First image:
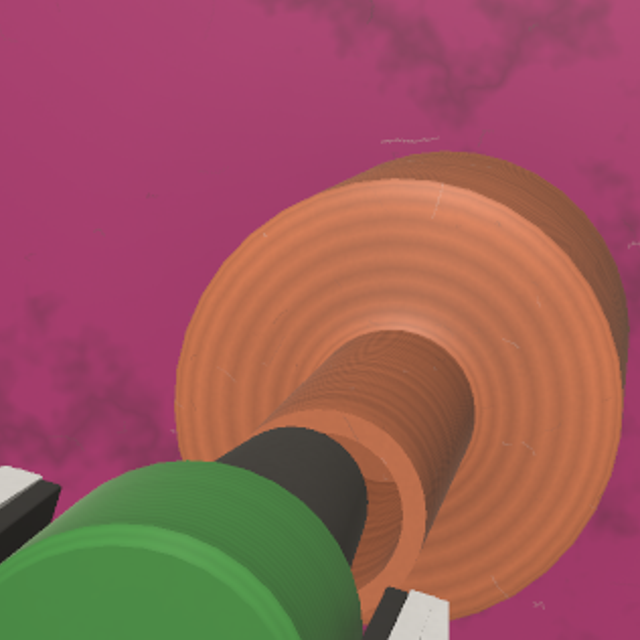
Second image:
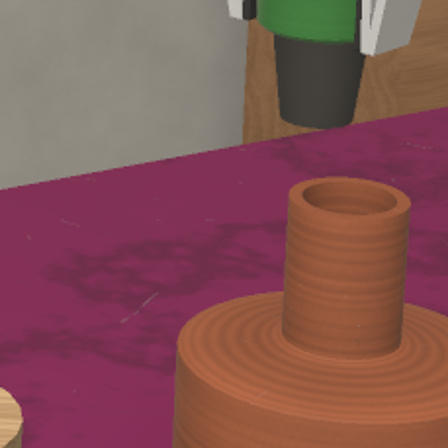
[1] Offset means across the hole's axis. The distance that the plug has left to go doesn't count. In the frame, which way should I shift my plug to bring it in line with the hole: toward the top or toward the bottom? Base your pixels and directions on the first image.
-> bottom
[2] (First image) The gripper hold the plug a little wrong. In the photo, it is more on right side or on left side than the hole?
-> Right side
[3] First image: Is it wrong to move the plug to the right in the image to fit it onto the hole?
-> Yes
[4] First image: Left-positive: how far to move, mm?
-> 4.5 mm
